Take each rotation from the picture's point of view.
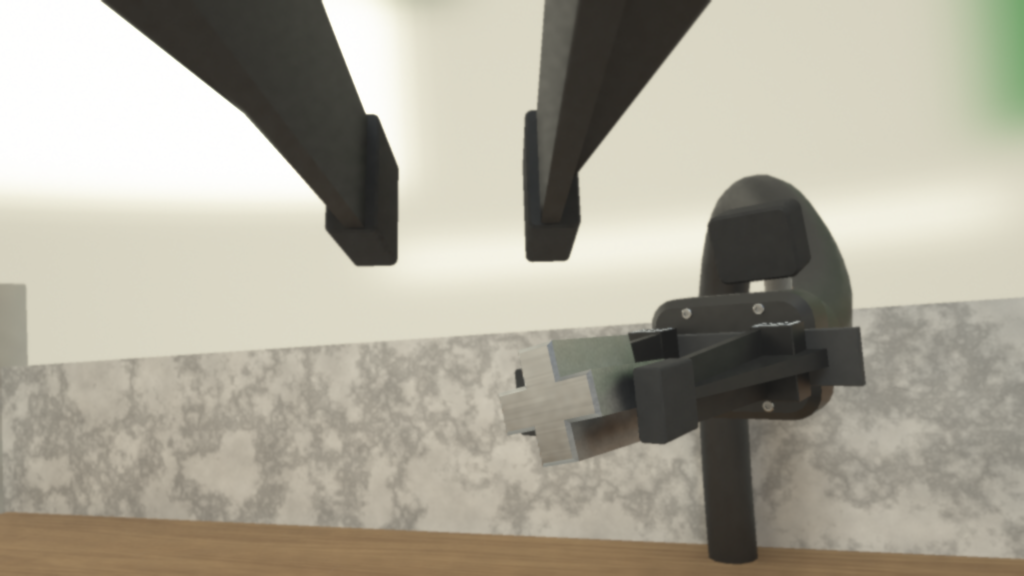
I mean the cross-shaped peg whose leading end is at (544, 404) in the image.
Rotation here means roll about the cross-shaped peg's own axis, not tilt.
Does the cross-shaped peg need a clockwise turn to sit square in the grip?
Yes
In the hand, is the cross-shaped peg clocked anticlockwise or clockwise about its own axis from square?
Anticlockwise
